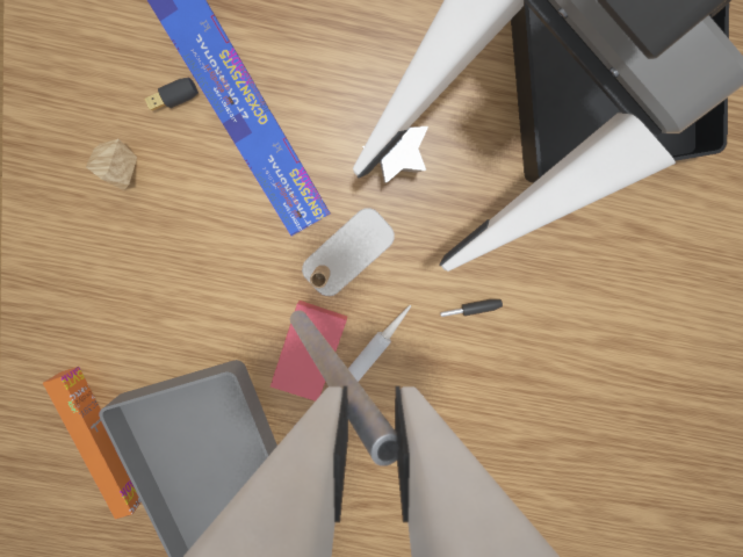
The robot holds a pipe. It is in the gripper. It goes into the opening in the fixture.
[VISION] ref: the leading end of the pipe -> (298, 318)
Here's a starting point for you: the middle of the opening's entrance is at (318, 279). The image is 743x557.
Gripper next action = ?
Swing the pipe's back end 20 degrees to the left, pivoting on its tip. Shift the pipe 0.5 mm to the right and 2.8 mm toward the top of the picture. Then slide it straight in.
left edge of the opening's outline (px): (311, 279)
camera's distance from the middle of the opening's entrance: 30.9 cm
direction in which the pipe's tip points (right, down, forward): [-0.35, -0.19, 0.92]

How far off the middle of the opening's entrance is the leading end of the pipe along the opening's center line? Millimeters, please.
Unclear from nearly end-on: roughly 79 to 111 mm. A look from the side would settle it.
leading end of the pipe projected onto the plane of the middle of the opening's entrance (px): (317, 283)
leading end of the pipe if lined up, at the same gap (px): (299, 313)
